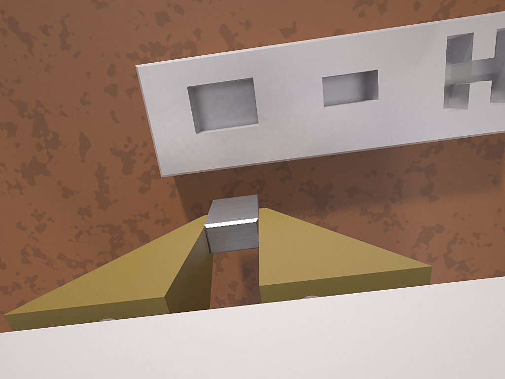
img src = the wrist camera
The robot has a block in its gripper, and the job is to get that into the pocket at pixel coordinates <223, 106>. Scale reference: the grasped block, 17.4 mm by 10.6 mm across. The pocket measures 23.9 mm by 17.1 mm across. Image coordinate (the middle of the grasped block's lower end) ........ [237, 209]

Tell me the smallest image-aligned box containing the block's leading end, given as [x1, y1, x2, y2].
[215, 196, 258, 221]
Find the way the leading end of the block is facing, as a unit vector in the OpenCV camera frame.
[0.00, -0.30, 0.95]
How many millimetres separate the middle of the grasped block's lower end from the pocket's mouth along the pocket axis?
Hard to tell when looking along the axis: roughly 0 to 8 mm. A side view would help.
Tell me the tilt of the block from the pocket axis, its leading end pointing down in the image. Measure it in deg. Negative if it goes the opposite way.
0.0
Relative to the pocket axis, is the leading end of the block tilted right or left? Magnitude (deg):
0.0 degrees
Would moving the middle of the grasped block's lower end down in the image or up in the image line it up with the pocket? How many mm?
39.2 mm up
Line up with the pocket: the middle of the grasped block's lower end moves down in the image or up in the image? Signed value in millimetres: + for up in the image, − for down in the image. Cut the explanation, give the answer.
39.2
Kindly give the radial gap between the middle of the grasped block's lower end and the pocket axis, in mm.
39.5
